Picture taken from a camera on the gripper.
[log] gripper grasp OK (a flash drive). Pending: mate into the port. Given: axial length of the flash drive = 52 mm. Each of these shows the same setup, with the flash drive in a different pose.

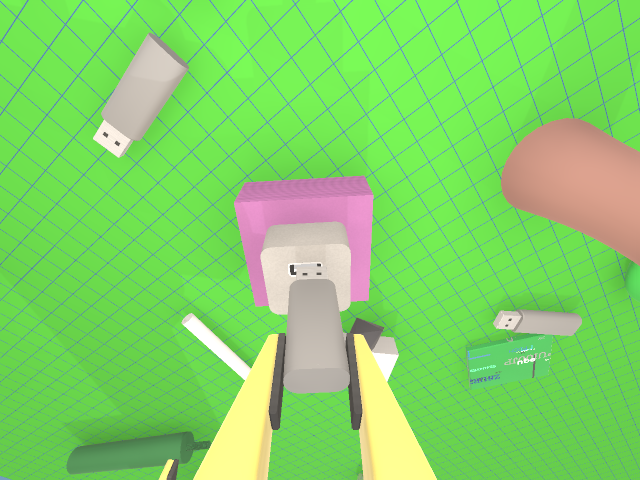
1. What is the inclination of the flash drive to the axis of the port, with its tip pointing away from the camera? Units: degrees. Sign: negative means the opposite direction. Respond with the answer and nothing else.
4.5
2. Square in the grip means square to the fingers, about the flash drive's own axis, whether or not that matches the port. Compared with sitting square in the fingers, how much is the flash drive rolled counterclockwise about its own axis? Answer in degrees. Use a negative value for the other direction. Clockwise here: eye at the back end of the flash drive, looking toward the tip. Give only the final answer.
0.2
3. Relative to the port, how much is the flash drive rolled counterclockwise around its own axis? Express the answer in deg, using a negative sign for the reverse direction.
-2.9
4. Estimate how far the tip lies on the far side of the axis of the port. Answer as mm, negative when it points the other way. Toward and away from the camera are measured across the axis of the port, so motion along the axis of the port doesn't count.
-0.6
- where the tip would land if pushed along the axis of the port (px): [311, 268]

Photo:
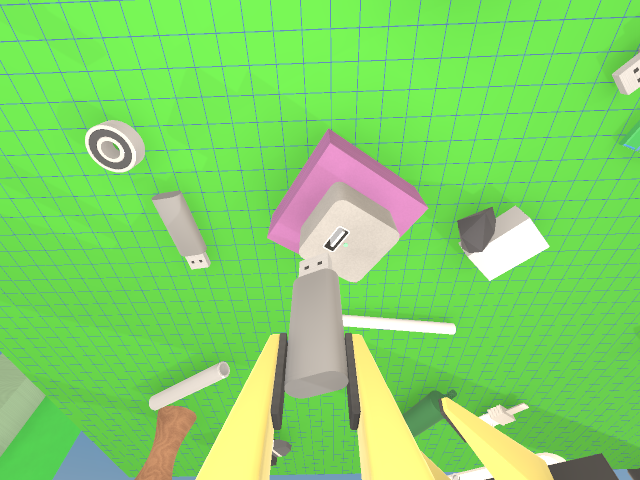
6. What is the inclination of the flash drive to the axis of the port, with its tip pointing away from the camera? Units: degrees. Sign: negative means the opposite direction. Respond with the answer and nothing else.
0.9
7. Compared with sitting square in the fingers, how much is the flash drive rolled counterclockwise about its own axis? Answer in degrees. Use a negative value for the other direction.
23.7
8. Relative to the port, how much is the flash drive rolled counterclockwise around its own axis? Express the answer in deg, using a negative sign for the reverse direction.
-33.3
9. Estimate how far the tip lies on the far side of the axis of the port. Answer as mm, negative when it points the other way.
-3.9
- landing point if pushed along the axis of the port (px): [315, 233]

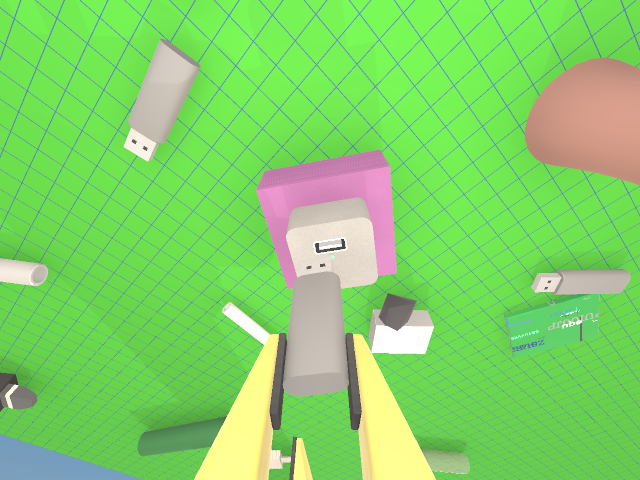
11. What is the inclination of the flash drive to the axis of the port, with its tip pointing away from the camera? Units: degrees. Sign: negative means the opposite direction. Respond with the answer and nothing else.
0.0
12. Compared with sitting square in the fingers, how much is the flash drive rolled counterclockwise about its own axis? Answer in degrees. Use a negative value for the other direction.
11.9
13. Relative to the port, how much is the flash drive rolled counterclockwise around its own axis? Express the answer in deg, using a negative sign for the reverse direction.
1.1
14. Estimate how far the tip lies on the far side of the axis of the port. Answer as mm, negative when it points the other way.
0.6
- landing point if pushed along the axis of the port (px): [317, 247]

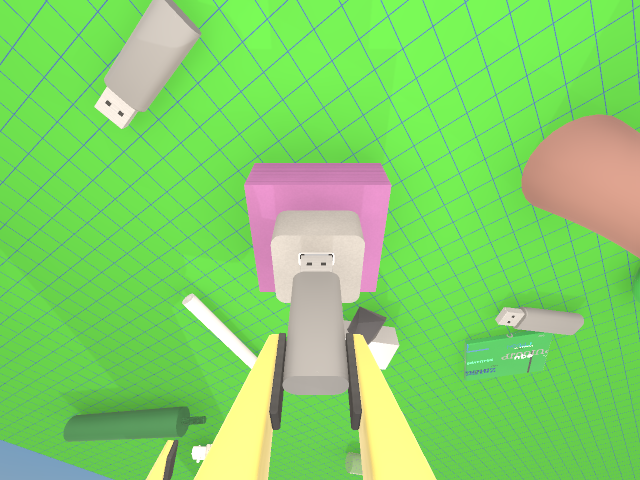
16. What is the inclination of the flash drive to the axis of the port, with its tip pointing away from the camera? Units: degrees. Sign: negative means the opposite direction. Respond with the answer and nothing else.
0.0
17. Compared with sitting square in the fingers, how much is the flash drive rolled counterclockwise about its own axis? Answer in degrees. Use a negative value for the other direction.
0.0
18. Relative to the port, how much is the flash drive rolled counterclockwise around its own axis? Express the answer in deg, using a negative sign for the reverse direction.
0.0
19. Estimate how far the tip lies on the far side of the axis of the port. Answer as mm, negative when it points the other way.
0.0
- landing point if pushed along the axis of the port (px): [316, 259]

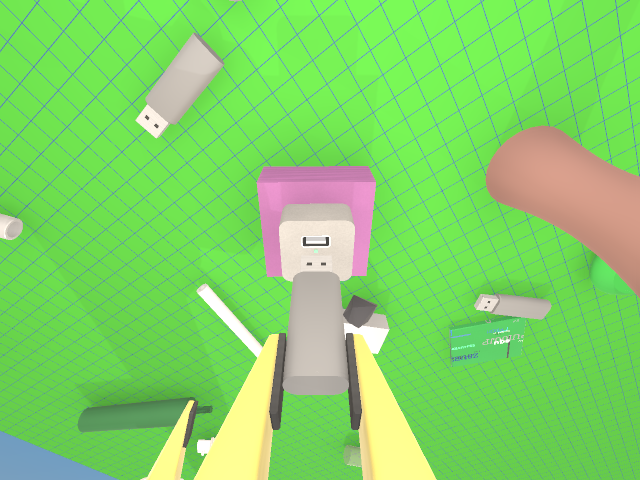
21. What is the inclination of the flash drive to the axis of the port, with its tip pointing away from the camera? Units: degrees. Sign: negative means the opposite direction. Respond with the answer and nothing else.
-3.0
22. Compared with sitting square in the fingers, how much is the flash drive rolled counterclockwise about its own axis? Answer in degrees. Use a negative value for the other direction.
0.0
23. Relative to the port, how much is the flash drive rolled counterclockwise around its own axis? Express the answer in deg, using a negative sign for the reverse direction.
0.0
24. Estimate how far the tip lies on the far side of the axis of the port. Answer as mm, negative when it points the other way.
-8.0
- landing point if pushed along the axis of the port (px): [315, 226]

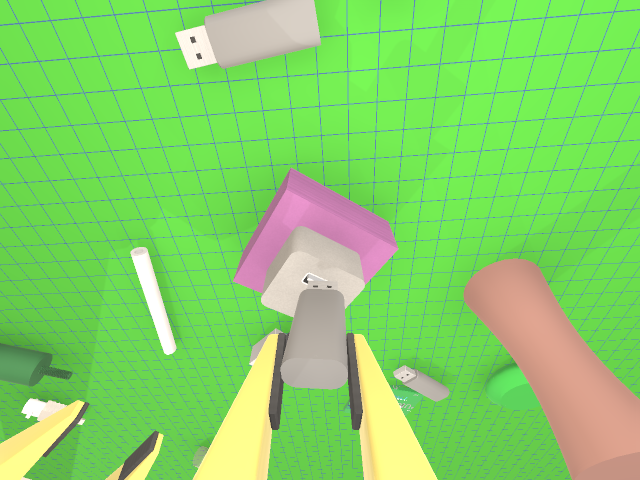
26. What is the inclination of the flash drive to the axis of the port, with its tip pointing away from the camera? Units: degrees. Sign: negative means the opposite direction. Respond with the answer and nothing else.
18.3
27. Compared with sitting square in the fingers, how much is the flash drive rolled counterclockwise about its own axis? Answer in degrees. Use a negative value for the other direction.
-0.6
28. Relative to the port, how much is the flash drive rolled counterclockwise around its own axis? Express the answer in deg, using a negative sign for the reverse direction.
30.8
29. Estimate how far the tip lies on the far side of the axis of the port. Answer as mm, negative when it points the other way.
-2.5
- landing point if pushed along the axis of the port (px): [322, 278]

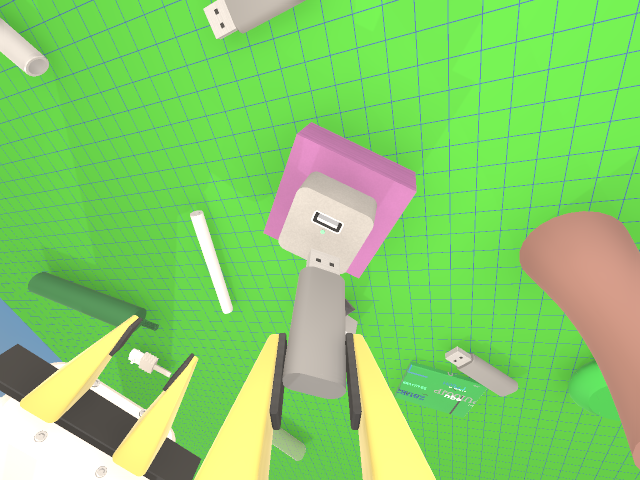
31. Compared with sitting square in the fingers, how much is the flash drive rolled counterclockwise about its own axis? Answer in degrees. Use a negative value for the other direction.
-21.2
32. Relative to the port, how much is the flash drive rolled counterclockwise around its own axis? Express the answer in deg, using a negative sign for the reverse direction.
-0.1
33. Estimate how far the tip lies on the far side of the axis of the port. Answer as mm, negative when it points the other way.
2.9
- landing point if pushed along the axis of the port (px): [333, 231]
